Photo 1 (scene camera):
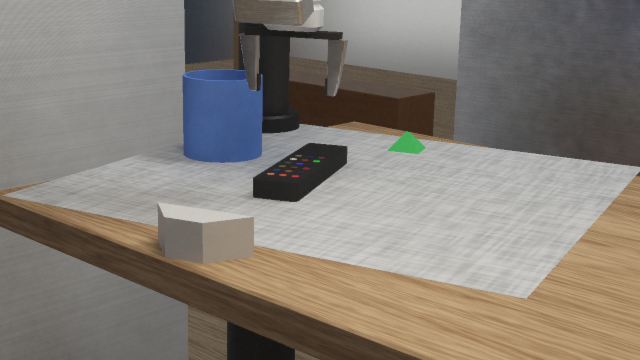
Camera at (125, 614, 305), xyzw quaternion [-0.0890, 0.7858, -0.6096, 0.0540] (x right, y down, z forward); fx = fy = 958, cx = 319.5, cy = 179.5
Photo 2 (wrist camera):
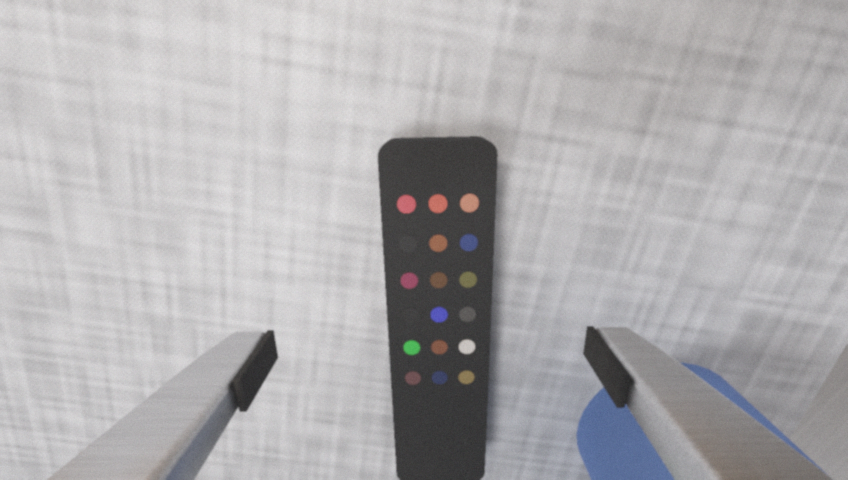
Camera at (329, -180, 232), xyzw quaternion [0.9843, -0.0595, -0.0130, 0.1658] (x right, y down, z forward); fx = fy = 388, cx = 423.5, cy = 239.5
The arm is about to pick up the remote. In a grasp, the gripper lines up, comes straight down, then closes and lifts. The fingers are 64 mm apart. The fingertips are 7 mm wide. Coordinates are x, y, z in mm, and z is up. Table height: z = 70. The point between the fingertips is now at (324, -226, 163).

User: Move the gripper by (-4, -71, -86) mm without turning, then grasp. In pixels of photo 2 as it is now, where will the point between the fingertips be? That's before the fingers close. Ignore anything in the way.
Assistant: (437, 366)

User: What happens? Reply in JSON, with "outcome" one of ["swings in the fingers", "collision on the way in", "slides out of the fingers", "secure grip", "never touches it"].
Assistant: {"outcome": "secure grip"}
